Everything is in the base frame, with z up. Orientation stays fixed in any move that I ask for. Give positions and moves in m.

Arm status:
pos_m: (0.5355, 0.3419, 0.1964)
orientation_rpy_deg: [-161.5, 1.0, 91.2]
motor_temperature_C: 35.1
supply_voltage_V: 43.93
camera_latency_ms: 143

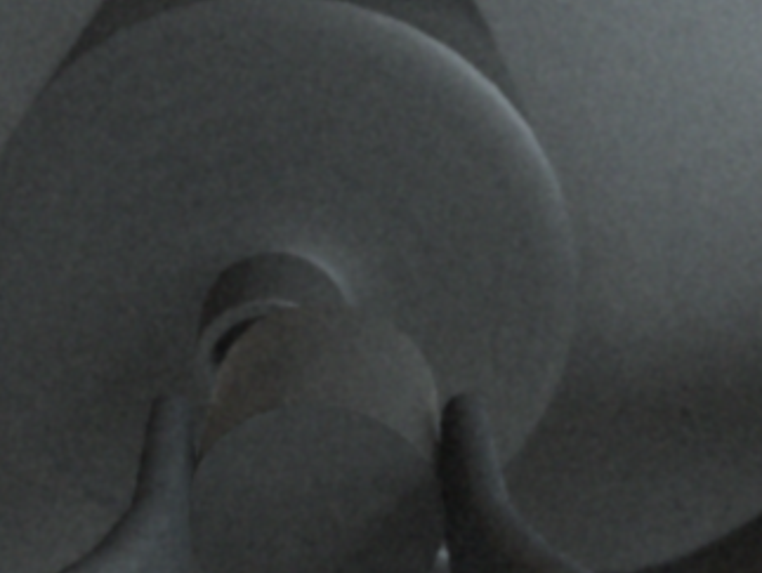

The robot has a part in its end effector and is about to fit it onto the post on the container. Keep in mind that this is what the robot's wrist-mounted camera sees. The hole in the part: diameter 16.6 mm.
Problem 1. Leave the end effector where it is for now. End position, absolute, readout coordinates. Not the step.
(0.5355, 0.3419, 0.1964)
